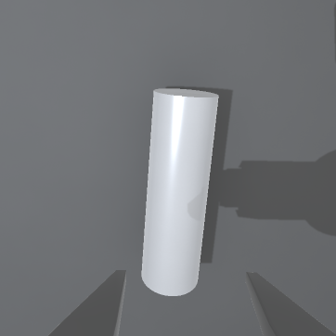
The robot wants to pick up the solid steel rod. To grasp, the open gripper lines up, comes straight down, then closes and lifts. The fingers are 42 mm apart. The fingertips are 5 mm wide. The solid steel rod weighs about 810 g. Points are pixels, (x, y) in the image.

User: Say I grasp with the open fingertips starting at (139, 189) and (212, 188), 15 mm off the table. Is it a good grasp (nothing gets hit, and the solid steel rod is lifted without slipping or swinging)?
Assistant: Yes.
